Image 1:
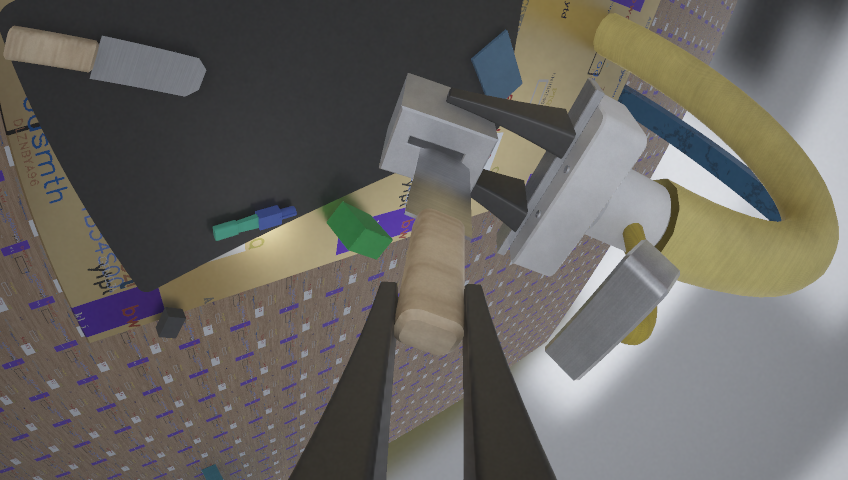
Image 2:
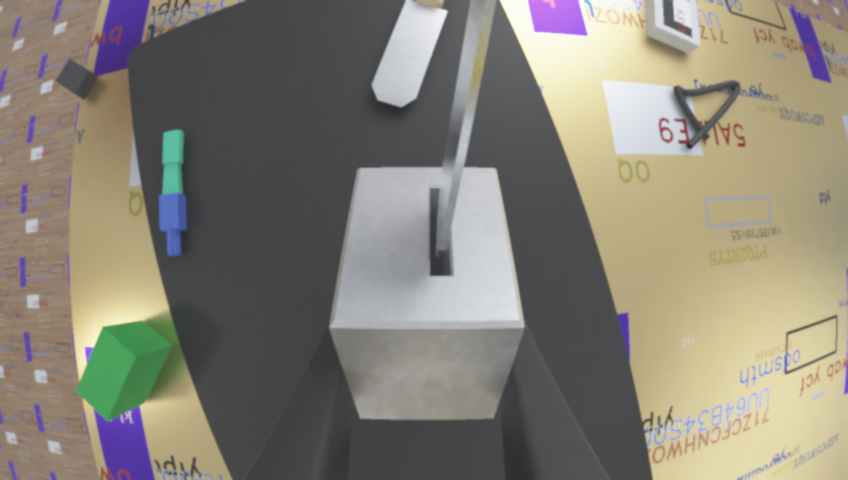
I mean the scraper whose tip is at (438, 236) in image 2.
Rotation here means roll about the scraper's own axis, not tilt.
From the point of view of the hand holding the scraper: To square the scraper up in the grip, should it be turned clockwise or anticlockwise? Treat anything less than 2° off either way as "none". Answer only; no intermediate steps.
Anticlockwise

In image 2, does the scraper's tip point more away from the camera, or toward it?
Away

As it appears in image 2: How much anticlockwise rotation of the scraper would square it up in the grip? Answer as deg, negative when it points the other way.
22

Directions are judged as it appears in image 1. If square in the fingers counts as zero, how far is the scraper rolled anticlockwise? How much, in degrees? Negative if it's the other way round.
-22

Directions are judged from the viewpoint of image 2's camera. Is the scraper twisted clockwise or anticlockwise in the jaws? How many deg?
Clockwise, 22°
